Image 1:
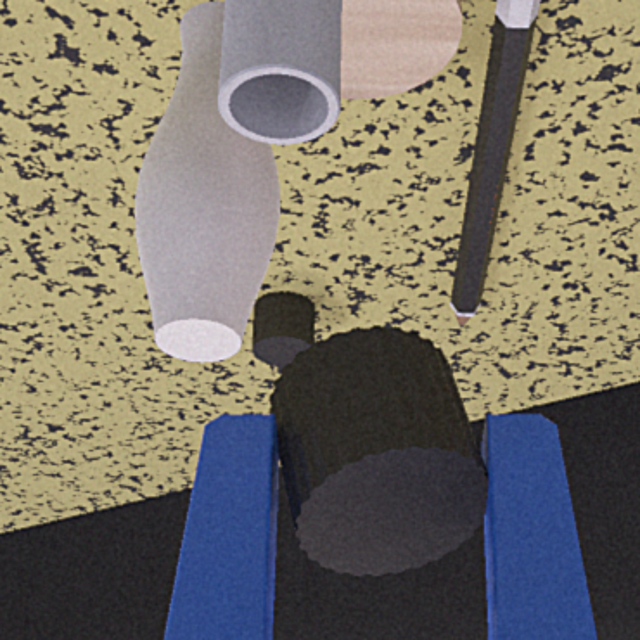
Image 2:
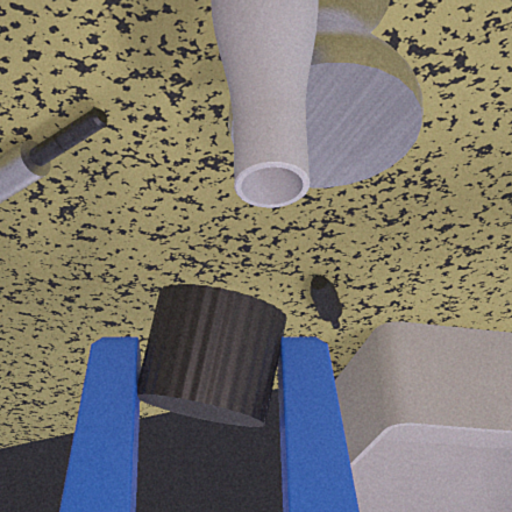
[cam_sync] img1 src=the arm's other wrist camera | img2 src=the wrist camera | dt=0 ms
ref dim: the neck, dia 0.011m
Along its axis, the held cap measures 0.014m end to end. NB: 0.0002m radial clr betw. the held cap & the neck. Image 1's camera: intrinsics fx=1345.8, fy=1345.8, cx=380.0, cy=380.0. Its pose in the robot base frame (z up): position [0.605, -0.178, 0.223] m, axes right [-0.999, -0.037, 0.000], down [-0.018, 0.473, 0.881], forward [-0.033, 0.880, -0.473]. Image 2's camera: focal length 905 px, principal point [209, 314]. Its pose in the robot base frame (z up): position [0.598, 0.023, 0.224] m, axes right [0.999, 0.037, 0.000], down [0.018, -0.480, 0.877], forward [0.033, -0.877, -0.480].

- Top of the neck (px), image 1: [279, 107]
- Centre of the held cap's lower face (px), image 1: [361, 393]
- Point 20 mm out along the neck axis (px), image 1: [270, 297]
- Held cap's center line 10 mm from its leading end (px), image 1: [385, 481]
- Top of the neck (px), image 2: [272, 186]
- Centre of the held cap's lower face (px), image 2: [223, 305]
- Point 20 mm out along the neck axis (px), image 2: [276, 306]
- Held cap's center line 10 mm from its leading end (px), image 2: [205, 383]
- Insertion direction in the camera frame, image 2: [0.00, -0.88, 0.48]
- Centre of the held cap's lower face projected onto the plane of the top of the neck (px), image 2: [221, 149]
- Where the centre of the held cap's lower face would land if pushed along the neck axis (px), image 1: [362, 165]

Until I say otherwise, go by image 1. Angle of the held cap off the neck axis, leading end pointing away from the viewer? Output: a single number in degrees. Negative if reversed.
+16

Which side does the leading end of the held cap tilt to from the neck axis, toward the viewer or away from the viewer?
Away

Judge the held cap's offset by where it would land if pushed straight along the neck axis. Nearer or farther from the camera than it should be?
farther

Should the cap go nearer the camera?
Yes

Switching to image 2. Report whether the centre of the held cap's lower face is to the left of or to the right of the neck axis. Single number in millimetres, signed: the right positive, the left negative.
-7.0

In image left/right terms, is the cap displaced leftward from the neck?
Yes
